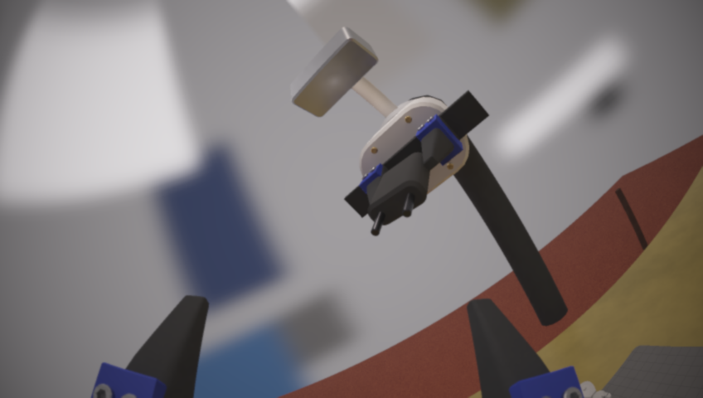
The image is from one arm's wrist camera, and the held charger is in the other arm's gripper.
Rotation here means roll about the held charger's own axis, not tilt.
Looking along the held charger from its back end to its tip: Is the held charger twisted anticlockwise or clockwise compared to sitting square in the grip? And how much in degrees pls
anticlockwise, 4°
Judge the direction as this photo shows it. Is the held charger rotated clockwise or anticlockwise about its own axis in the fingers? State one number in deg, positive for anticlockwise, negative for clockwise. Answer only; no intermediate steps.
-4
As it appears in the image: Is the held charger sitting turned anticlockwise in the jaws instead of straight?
no
